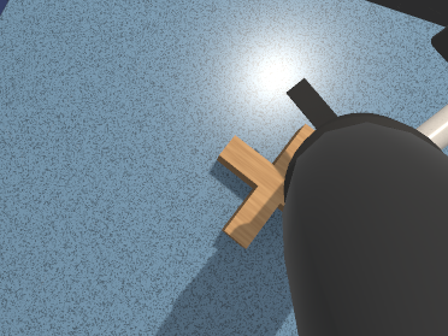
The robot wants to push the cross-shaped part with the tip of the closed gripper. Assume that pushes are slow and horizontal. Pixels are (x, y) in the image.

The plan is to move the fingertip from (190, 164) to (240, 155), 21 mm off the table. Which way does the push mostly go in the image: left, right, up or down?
right

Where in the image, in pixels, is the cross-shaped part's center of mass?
(273, 185)

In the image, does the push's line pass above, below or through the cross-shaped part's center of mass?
Above it

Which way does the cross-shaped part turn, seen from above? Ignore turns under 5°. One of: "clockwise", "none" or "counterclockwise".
clockwise
